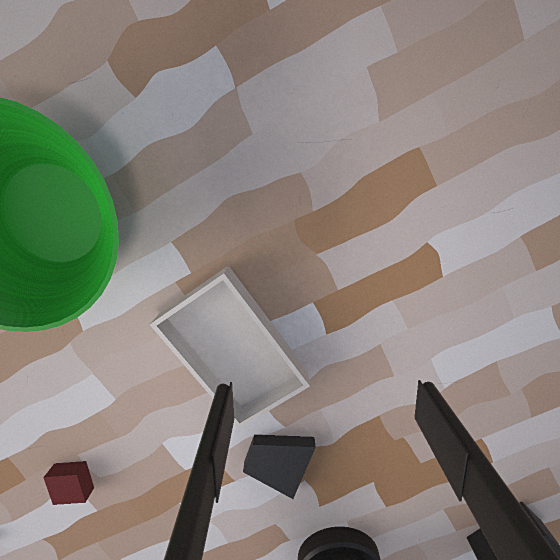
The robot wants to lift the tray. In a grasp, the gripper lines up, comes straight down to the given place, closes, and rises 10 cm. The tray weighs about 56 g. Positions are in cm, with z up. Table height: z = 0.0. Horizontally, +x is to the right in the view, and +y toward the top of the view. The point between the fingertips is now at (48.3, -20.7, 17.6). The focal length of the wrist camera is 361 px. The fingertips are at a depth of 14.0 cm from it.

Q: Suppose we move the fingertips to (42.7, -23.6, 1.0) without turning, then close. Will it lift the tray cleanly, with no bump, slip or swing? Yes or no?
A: Yes
